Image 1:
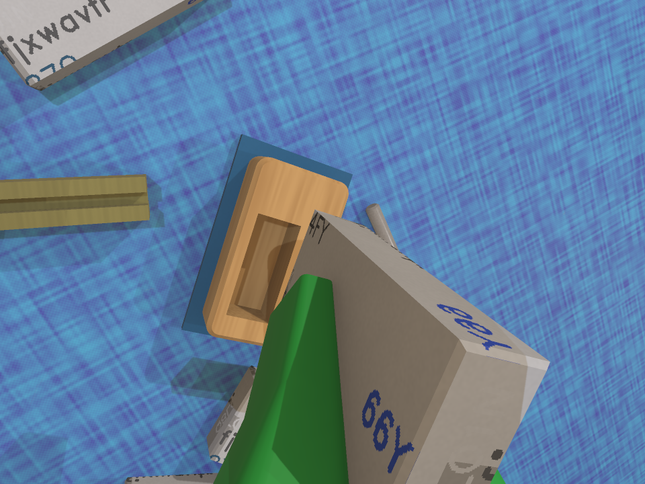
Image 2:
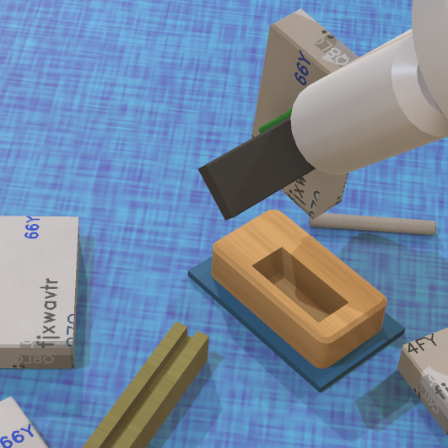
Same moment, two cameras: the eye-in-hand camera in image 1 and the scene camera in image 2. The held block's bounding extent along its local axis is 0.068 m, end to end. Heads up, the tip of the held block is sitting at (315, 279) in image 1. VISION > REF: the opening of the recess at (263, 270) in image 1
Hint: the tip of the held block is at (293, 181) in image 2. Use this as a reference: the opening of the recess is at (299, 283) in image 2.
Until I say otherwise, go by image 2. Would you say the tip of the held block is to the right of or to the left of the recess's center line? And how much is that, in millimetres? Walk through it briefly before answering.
Tip at (293, 181), recess at (299, 283)
Gap along the axis ≈ 46.2 mm
Pushed straight in, it lands at (283, 268)
Its miss has a component of 18.5 px to the left
Scale that way ≈ 2.63 px/mm
Offset = 18.5 / 2.63 = 7.0 mm
Answer: Left, 7.0 mm
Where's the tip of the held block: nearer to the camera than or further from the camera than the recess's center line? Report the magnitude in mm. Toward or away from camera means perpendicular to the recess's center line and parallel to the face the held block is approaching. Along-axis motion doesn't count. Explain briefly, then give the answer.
Image 2: tip at (293, 181), recess at (299, 283)
Image 1: tip at (315, 279), recess at (263, 270)
Let g be the gap along the axis, d the offset away from image 2's camera, and s the offset to the right in image 2
s ≈ -7.0 mm
In image 2 it looks 36.0 mm out along the axis: 0.67 g + 0.74 d + 0.01 s = 36.0
In image 1 it looks 8.3 mm across the axis (right is positive): 0.96 d - 0.27 s = 8.3
Solving: g = 46.5 mm, d = 6.7 mm
Answer: Further, 6.7 mm
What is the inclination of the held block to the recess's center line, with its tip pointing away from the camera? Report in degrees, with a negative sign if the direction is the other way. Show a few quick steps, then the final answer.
Tip at (293, 181)
50 mm back along its center line: (314, 84)
If it were straight, that would be at (307, 73)
The difference has a component of 9.7 px nearer to the camera
At about 1.93 px/mm, that's 9.7 / 1.93 = 5.0 mm
Its back end leans asin(5.0 / 50) = 6° that way, so its tip points further from the camera
Answer: 6
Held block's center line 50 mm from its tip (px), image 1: (393, 394)
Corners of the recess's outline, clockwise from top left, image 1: (258, 213), (301, 226), (269, 323), (226, 314)
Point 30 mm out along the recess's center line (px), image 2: (307, 228)
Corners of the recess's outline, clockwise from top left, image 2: (251, 265), (281, 246), (348, 302), (318, 322)
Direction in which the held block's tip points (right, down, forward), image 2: [-0.10, 0.59, 0.80]
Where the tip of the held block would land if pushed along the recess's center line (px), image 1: (273, 244)
